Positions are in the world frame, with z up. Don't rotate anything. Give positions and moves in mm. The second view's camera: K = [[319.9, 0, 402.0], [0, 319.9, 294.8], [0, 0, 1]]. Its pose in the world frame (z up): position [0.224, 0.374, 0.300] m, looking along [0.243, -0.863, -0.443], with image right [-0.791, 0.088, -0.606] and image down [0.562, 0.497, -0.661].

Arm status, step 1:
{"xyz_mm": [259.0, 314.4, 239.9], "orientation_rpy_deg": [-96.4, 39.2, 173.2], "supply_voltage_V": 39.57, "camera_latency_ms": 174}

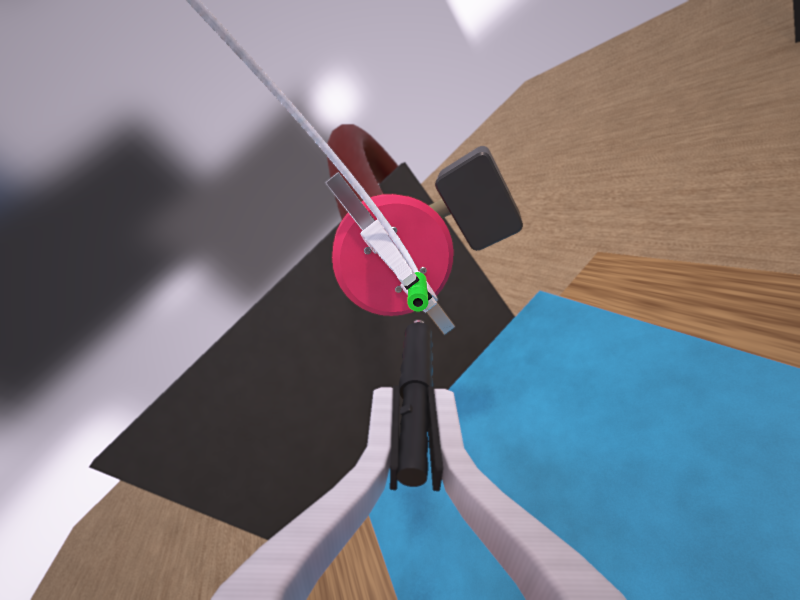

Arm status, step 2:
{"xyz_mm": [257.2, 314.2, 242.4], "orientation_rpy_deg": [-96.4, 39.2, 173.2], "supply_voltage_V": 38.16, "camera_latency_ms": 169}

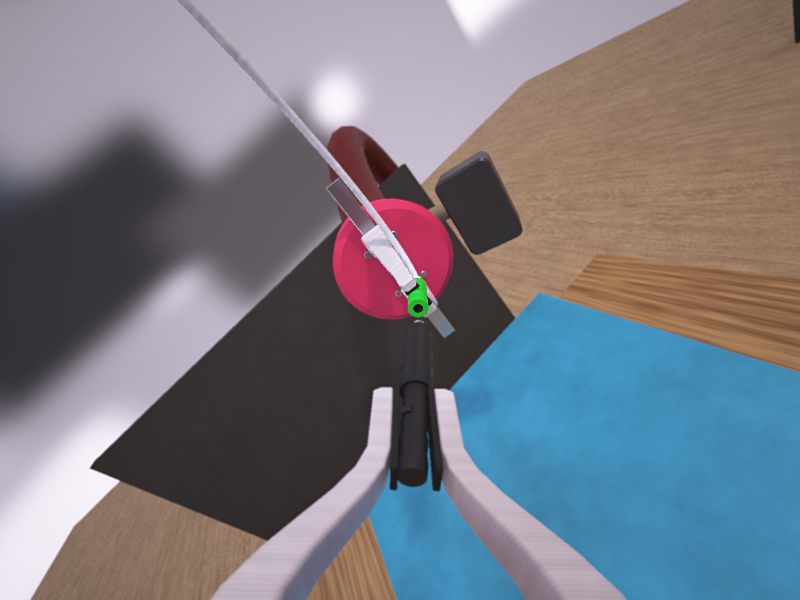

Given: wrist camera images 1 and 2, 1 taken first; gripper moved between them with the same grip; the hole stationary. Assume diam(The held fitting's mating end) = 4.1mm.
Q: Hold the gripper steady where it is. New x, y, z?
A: [257.2, 314.2, 242.4]
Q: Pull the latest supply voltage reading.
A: 38.16 V
